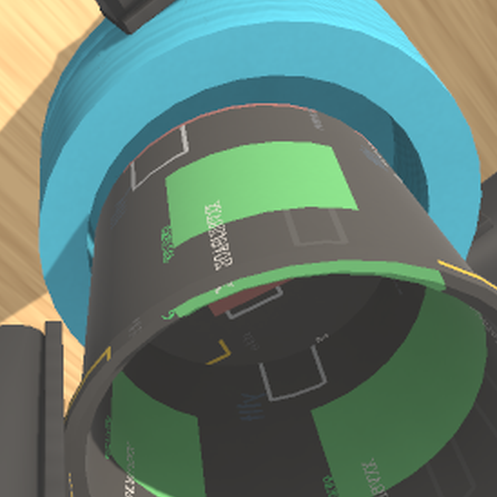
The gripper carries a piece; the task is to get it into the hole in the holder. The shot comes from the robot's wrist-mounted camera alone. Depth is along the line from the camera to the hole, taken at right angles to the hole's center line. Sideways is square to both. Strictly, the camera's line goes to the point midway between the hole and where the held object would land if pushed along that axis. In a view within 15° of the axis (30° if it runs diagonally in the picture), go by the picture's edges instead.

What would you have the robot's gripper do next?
It's lined up and straight, so push it straight in.
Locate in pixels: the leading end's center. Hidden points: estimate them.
[245, 247]
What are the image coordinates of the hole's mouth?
[255, 238]
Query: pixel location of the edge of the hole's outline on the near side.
[210, 87]
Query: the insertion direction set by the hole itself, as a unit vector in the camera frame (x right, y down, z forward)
[0.02, -0.63, 0.78]
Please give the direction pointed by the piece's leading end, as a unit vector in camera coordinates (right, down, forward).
[0.02, -0.63, 0.78]
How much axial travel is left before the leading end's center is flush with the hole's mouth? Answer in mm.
3.5 mm
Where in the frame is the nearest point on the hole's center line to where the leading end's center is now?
[259, 253]
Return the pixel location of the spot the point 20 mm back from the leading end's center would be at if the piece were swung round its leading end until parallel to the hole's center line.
[274, 347]
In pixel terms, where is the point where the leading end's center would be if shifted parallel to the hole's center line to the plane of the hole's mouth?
[241, 232]
